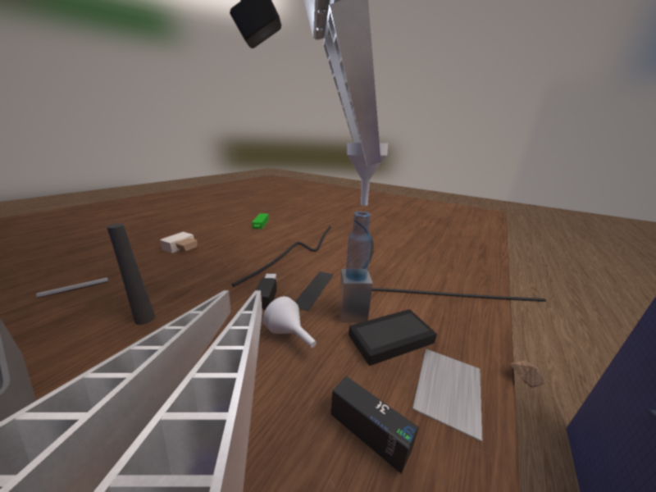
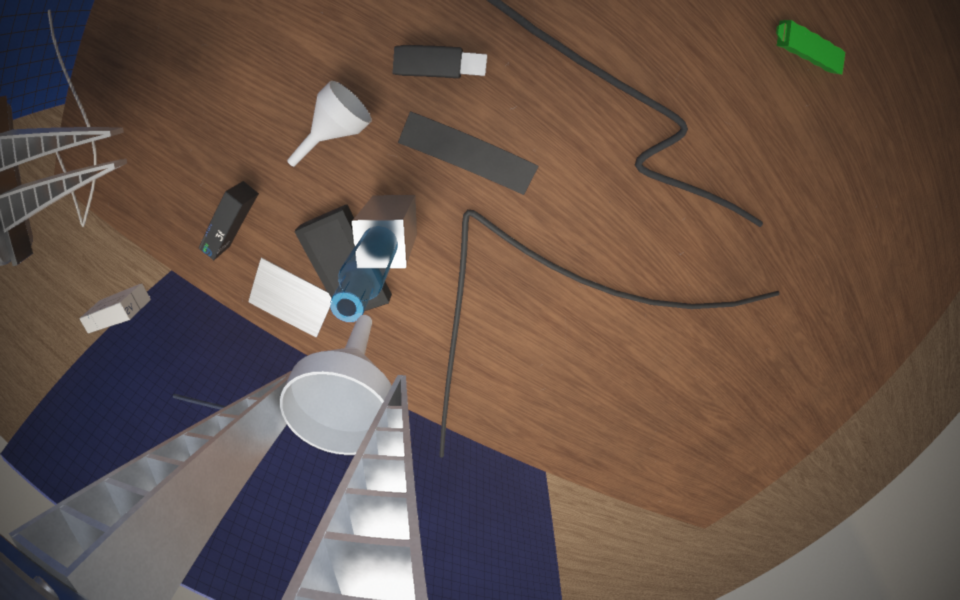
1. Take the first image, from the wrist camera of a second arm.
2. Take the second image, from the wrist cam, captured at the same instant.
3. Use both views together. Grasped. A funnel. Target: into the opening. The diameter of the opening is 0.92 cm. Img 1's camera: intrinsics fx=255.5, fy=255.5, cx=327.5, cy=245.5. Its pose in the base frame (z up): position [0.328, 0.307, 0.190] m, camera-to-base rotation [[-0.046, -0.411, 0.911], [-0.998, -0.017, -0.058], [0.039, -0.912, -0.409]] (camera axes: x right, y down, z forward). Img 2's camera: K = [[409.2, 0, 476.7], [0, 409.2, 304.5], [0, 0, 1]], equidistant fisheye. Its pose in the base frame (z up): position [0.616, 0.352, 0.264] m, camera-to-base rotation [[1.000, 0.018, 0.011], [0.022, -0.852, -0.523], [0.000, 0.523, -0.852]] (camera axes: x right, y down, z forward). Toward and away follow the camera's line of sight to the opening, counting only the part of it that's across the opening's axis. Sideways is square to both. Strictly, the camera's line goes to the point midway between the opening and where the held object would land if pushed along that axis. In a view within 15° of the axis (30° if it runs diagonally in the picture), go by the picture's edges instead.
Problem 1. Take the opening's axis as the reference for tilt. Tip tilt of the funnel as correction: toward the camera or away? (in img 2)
As correction, the tip should be tilted 3° toward the camera.
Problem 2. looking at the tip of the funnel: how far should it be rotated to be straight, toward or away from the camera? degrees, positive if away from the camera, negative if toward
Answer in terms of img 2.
-3°
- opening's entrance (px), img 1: (362, 213)
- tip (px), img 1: (364, 204)
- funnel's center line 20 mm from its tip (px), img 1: (365, 184)
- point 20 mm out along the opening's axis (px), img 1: (364, 192)
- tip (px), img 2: (364, 321)
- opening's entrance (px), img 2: (346, 307)
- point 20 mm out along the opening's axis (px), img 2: (333, 334)
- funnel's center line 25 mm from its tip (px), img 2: (352, 357)
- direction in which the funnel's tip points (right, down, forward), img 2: [-0.06, -0.49, 0.87]
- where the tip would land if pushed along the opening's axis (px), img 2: (367, 313)
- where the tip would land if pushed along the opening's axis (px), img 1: (363, 210)
